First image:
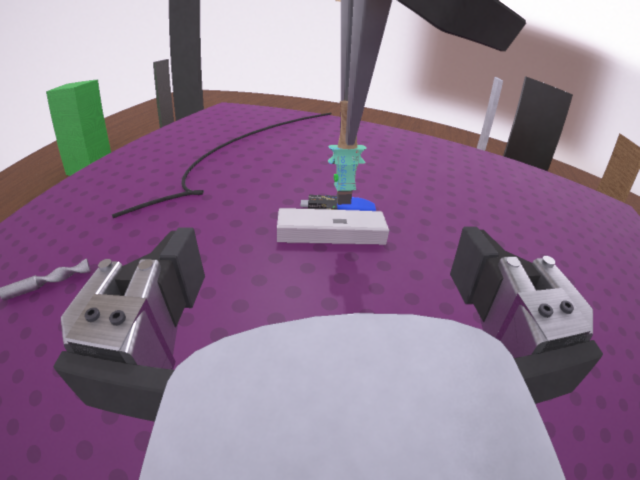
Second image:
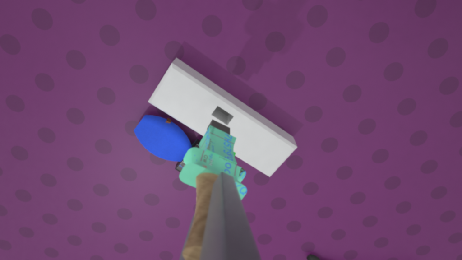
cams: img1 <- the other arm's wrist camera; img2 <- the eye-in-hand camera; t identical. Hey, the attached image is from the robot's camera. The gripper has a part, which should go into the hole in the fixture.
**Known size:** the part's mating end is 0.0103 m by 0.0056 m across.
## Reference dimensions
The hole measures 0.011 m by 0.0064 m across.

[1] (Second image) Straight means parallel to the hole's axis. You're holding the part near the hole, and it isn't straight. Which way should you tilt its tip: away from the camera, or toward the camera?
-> away

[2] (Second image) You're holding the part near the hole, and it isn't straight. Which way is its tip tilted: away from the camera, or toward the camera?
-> toward

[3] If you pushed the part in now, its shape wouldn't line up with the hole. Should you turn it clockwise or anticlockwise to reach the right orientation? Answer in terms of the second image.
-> Turn it clockwise.

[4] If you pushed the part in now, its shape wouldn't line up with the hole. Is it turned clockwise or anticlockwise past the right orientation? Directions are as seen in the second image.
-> It's turned anticlockwise past it.

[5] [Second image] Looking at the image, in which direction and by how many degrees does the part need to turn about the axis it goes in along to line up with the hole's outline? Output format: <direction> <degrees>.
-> clockwise 6

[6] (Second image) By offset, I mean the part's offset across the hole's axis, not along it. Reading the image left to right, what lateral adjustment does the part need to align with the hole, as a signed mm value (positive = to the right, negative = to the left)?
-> +1.5 mm
